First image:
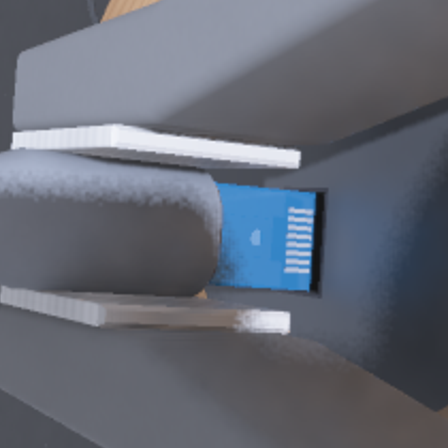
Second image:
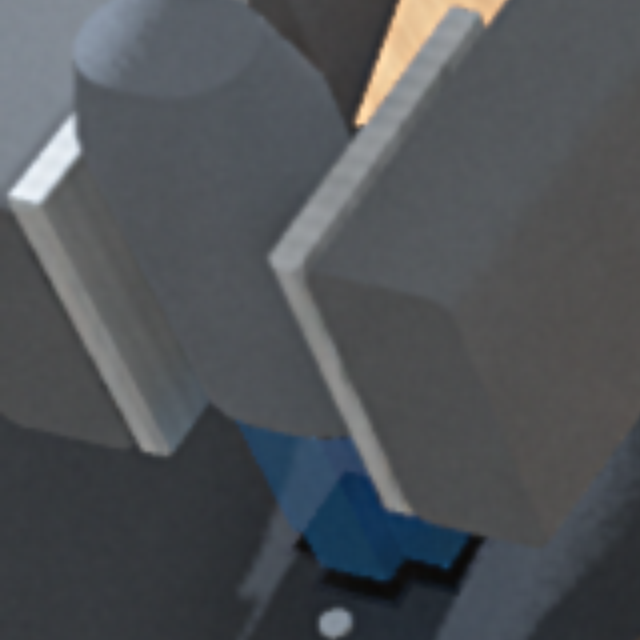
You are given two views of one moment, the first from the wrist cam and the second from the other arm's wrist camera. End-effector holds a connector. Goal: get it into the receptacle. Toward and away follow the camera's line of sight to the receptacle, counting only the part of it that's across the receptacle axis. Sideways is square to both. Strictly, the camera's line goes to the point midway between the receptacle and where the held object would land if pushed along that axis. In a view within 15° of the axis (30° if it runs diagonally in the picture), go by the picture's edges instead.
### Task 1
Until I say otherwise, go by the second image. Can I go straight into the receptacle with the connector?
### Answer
Yes. It's lined up and straight, so slide it straight in.
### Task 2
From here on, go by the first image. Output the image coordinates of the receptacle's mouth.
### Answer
[302, 241]
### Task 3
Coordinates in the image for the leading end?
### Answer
[295, 240]
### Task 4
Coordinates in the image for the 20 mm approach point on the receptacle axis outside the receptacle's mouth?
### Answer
[163, 230]
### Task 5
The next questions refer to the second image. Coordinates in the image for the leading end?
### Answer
[395, 514]
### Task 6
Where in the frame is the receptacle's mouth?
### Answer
[399, 529]
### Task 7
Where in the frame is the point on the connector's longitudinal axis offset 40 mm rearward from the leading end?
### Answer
[190, 87]
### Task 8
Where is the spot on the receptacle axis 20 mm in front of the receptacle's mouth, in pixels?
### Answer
[304, 331]
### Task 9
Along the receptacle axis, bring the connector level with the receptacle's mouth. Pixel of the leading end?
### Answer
[400, 526]
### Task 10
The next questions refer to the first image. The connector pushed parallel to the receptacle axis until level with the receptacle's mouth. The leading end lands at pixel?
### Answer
[303, 241]
